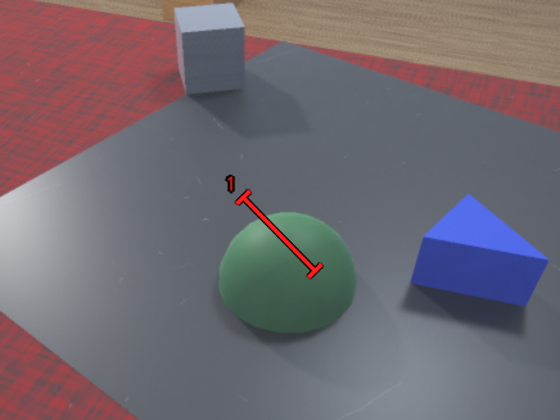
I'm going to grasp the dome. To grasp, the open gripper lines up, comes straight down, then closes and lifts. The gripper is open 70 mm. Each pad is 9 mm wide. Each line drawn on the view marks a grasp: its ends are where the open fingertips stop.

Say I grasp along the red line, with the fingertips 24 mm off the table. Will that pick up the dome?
No.
